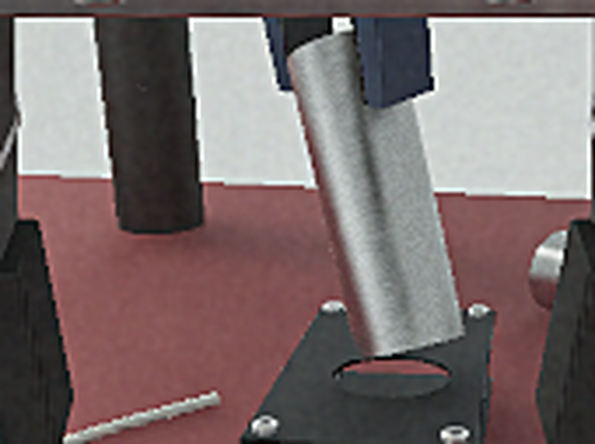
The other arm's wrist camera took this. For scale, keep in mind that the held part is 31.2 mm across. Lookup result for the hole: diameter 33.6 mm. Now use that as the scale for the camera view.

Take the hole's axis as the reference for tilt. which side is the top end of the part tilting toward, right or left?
left
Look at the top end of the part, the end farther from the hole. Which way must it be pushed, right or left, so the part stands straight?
Right
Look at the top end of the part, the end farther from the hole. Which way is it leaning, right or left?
Left
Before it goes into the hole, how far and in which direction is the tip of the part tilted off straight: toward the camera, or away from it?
17° toward the camera
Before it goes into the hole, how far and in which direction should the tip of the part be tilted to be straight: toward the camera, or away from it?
17° away from the camera
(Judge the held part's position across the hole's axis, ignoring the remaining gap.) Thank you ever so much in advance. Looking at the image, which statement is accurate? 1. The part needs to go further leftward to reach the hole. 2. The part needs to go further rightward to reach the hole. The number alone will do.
1
